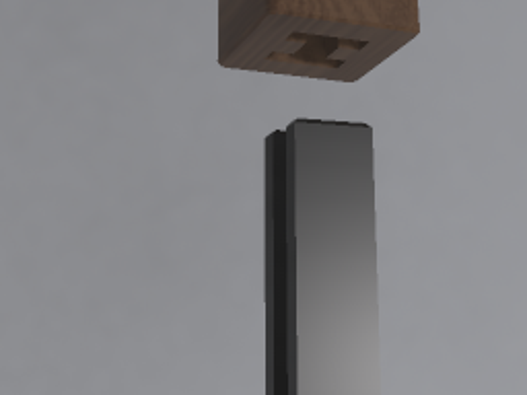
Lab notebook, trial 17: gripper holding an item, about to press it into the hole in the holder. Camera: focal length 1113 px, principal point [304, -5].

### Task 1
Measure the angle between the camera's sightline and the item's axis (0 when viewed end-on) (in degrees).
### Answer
78 deg
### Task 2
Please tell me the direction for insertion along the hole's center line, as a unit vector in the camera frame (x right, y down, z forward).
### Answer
[-0.02, -0.92, 0.40]
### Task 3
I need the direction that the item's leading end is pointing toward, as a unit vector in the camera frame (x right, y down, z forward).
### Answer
[-0.01, -0.95, 0.32]
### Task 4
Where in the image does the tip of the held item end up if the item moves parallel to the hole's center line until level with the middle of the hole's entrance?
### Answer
[315, 50]
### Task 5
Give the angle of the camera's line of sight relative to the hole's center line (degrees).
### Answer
69 deg
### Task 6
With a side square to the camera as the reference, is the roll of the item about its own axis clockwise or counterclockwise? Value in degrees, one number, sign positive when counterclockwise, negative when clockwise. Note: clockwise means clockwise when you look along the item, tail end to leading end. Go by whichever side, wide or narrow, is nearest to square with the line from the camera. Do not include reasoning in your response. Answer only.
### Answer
-23
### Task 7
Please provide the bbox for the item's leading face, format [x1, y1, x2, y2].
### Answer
[274, 118, 361, 136]
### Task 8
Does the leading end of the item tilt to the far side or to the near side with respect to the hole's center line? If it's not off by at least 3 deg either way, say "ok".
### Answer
near side
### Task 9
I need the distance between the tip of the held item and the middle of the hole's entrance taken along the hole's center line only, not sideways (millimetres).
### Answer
9.9 mm
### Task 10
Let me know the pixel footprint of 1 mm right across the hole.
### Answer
8.1
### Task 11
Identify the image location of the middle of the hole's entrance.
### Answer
[315, 50]
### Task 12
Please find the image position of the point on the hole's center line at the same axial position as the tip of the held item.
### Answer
[317, 127]
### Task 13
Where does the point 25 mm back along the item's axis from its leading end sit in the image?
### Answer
[321, 345]
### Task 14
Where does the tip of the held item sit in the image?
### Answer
[317, 127]
